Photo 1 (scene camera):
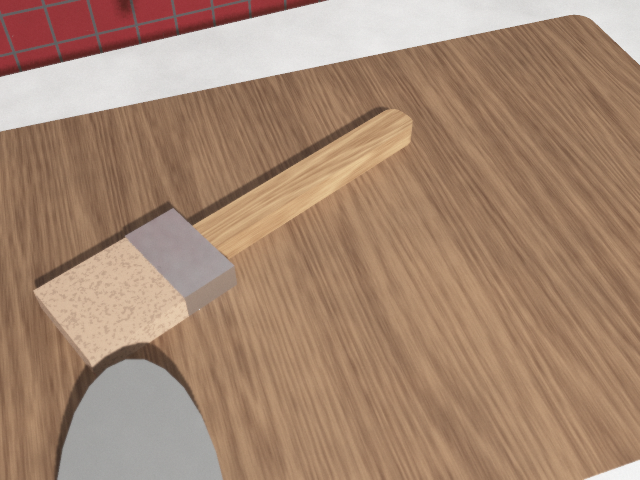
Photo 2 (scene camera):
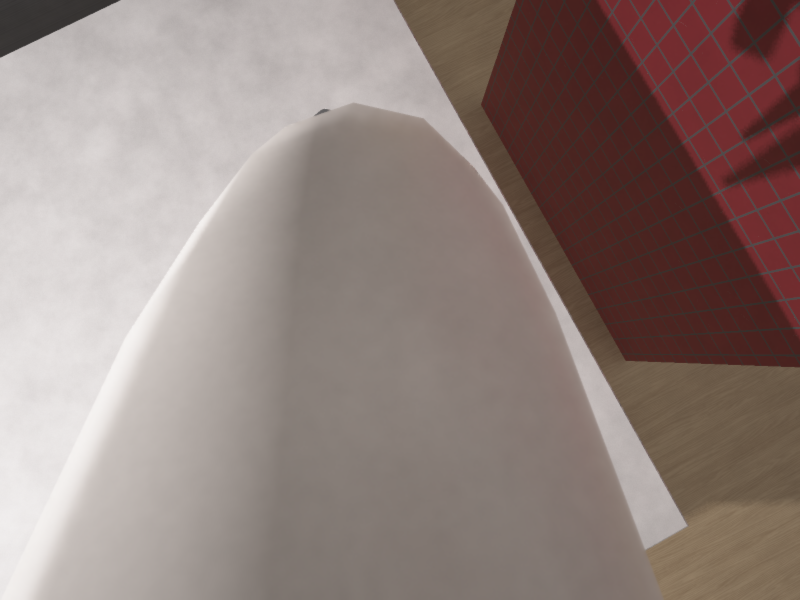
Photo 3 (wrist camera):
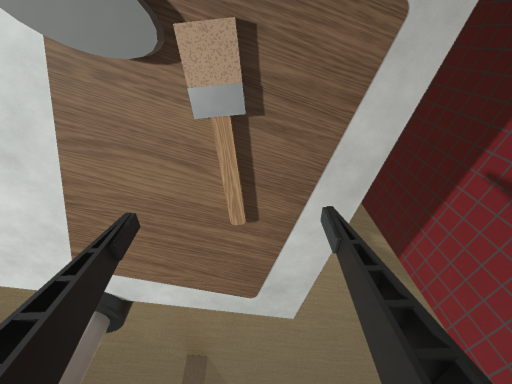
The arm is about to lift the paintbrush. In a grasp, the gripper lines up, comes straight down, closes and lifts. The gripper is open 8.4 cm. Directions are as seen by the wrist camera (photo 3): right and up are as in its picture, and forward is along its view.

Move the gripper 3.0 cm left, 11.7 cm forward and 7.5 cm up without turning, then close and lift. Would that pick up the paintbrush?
Yes

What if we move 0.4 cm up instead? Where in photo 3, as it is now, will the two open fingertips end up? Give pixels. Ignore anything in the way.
(138, 211) and (321, 205)

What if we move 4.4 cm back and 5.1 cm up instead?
(61, 54) and (363, 46)

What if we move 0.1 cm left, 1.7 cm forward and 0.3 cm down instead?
(152, 221) and (310, 216)

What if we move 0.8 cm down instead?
(138, 236) and (321, 230)

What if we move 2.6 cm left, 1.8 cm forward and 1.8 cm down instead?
(107, 248) and (263, 243)

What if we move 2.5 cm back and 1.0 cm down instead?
(105, 254) and (341, 246)

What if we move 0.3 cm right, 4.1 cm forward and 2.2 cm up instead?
(174, 176) and (308, 172)

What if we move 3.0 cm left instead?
(73, 219) and (256, 213)
